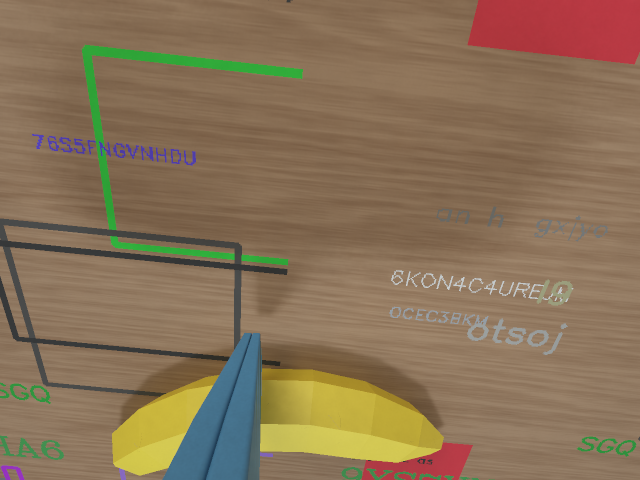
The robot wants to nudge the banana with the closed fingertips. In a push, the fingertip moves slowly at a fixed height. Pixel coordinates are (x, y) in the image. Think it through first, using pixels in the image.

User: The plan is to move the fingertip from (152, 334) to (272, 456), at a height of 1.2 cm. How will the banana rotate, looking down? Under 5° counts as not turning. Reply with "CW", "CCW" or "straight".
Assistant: Center of mass: (260, 421)
Looking along the push, its line passes 0.7 cm right of the center of mass.
Pushing on the right turns it counterclockwise.
Answer: CCW
